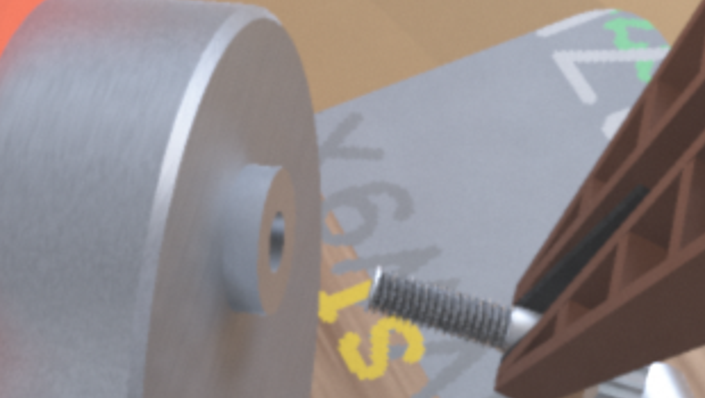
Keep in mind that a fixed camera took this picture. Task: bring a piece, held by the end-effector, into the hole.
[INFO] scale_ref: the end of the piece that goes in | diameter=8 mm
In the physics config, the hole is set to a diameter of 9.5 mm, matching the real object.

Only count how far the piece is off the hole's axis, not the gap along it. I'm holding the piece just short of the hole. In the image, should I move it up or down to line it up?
up

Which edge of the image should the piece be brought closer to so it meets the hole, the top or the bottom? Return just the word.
top

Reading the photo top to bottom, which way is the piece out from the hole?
Toward the bottom

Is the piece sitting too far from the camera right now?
Yes

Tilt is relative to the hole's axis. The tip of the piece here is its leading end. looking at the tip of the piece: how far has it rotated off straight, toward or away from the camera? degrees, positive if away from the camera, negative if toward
-14°

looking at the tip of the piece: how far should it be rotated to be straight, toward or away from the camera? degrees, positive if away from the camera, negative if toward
+14°

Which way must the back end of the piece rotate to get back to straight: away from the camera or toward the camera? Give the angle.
Toward the camera, 14°

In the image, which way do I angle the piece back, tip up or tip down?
Tip down

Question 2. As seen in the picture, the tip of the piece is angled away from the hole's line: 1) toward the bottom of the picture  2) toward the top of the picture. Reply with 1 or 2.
2
